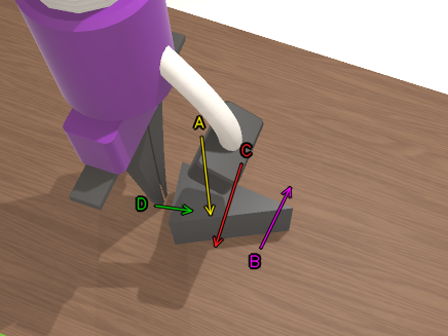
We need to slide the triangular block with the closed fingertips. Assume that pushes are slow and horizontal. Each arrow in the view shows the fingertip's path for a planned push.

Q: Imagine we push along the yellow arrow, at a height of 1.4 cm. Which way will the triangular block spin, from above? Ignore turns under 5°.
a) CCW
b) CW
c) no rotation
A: a
